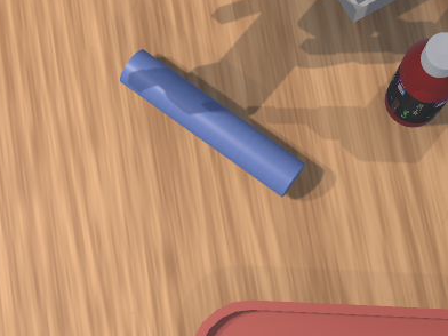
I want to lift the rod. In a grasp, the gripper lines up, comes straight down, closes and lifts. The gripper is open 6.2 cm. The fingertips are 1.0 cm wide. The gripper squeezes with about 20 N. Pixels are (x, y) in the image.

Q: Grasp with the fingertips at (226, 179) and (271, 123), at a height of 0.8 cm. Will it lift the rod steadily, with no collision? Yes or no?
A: Yes
